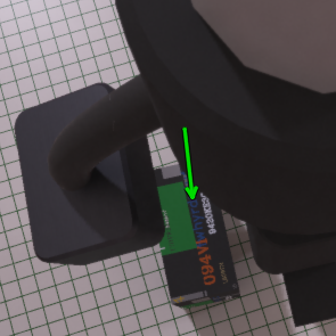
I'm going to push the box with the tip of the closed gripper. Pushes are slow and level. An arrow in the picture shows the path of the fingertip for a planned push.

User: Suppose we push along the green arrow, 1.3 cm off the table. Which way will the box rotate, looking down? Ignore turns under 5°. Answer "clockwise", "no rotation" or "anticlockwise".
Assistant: no rotation

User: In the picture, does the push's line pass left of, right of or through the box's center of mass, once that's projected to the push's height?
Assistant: Through it

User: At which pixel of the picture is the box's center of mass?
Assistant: (195, 238)

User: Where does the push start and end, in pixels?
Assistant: From (184, 128) to (192, 197)
